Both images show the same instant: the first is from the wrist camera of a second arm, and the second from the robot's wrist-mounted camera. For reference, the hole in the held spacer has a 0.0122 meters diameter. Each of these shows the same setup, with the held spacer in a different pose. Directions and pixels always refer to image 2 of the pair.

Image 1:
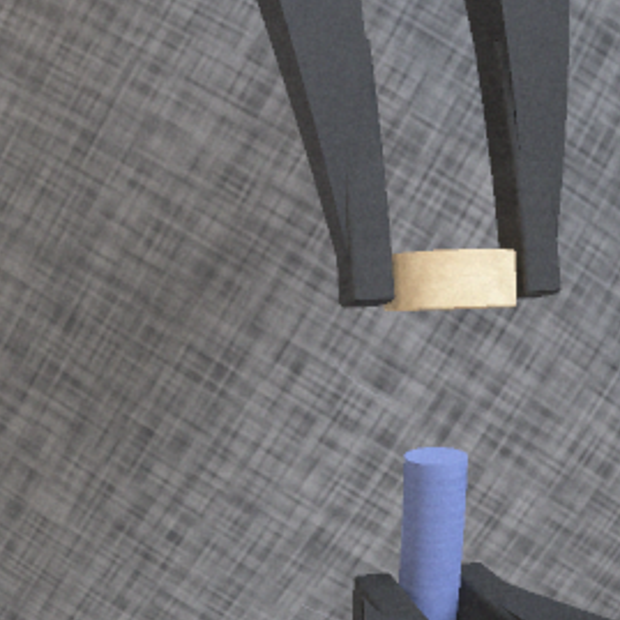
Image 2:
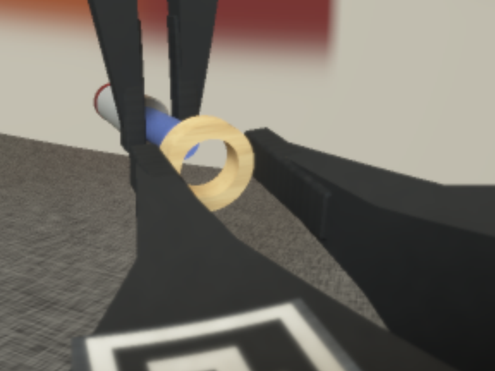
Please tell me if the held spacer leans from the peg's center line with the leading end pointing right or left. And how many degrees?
right, 1°

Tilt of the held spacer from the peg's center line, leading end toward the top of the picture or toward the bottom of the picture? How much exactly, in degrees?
up, 5°

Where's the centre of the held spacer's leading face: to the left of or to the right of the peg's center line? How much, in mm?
left, 1.9 mm

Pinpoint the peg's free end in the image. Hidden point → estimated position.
(181, 141)

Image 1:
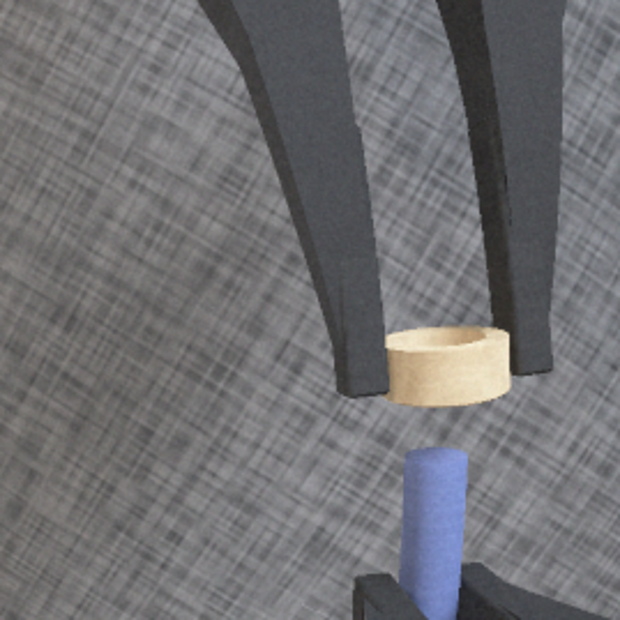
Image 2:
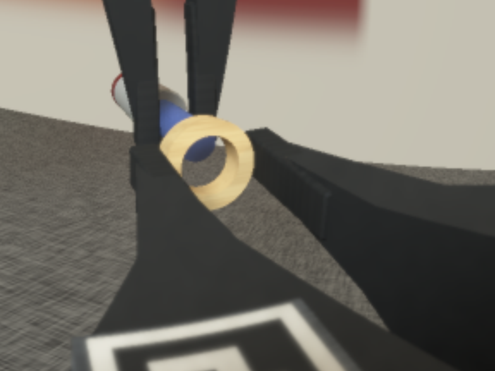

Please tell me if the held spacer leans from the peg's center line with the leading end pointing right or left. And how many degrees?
left, 3°

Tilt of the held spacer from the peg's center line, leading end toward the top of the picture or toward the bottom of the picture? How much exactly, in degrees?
down, 2°

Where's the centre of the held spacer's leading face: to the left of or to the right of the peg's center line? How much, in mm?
left, 1.6 mm

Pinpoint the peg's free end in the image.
(196, 142)

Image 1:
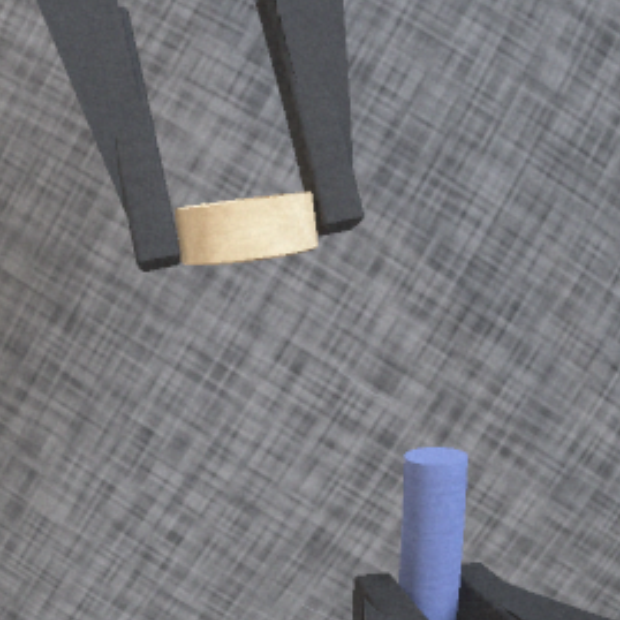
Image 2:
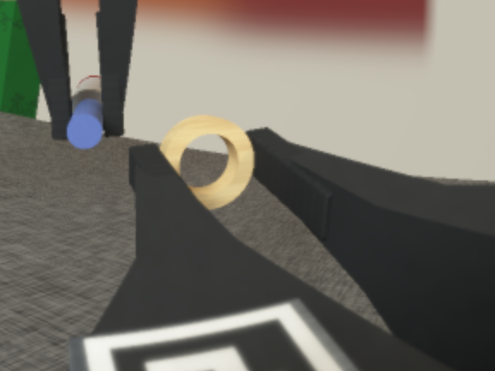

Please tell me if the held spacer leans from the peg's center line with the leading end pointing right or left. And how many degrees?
left, 5°

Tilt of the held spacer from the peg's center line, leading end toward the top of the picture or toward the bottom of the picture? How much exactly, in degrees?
down, 3°

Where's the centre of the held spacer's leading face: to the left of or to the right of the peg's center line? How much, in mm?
right, 25.6 mm

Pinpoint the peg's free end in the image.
(84, 131)

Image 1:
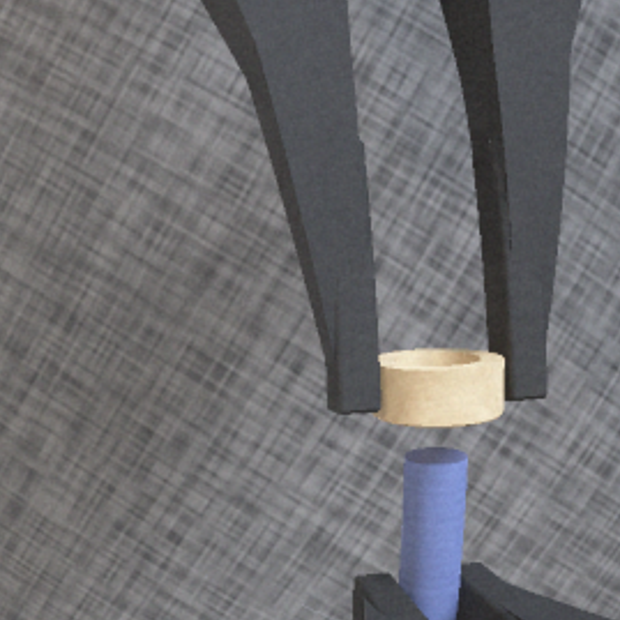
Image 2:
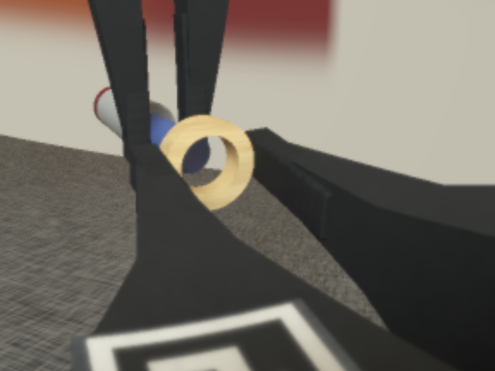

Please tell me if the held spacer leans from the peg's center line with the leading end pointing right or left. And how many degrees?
0°

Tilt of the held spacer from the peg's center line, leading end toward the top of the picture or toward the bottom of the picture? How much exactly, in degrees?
0°

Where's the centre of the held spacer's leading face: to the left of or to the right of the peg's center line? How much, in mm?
0.0 mm

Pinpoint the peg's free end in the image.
(190, 153)

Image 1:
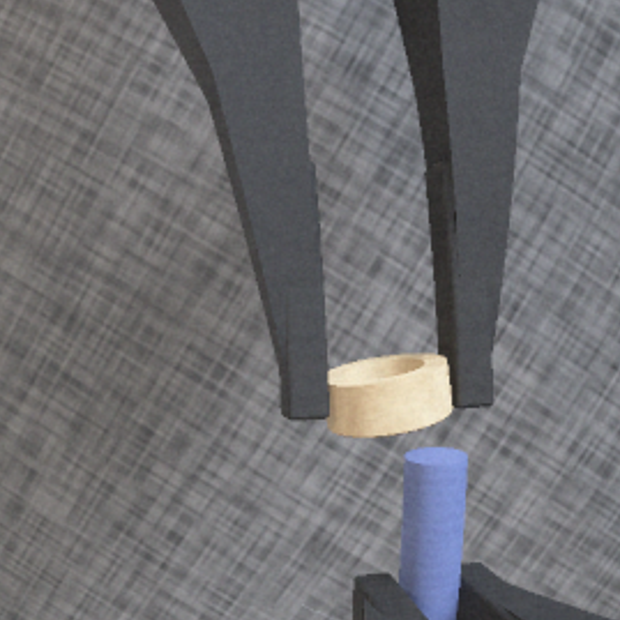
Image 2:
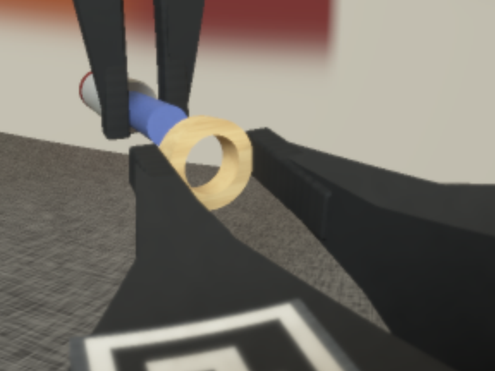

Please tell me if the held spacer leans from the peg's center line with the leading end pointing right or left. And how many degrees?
left, 8°

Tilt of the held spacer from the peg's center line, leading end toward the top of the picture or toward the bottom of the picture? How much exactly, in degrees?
down, 1°

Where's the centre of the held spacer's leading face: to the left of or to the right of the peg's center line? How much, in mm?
right, 5.3 mm

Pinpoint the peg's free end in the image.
(168, 126)

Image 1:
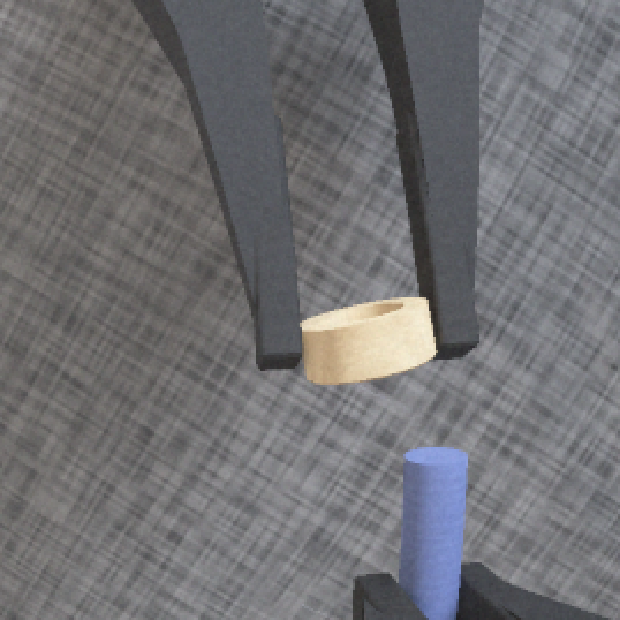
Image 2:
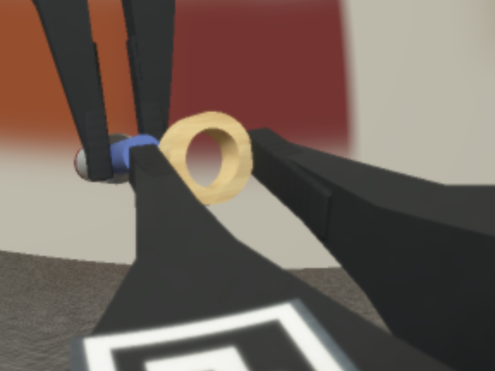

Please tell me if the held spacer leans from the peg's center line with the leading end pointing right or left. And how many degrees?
left, 10°

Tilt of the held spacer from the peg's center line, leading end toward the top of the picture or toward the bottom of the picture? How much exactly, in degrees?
down, 1°

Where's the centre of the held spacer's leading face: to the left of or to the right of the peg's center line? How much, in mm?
right, 9.0 mm

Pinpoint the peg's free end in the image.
(142, 154)
